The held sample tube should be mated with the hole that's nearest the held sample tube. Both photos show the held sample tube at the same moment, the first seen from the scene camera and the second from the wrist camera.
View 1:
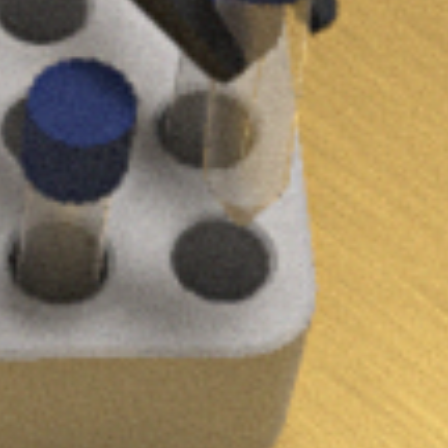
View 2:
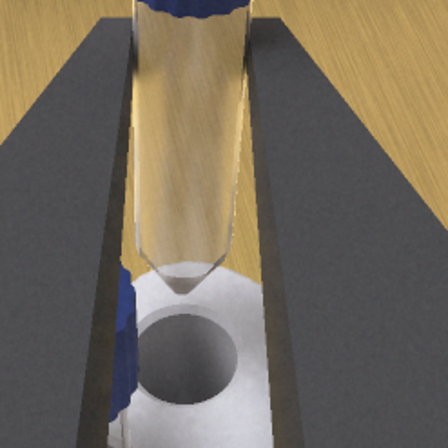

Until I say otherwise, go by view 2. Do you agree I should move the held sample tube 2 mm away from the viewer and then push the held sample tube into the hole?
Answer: No. That move goes the wrong way. Tilt the held sample tube's top 3.8 degrees away from the viewer, pivoting on its tip. Move the held sample tube 2 mm toward the viewer. Then push it straight in.
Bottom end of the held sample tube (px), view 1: [241, 217]
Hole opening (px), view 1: [221, 257]
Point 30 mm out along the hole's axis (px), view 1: [246, 137]
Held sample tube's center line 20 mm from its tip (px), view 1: [250, 130]
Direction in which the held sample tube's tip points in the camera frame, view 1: [0.08, 0.57, 0.82]
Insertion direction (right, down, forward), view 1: [0.02, 0.53, 0.85]
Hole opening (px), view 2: [184, 353]
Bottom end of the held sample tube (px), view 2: [181, 285]
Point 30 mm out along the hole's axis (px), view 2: [183, 206]
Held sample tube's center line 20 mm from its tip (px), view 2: [185, 189]
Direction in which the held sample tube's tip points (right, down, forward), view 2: [-0.03, 0.69, 0.72]
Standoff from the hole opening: 12 mm
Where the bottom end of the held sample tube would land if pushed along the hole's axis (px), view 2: [182, 341]
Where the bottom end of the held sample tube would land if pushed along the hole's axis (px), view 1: [231, 265]
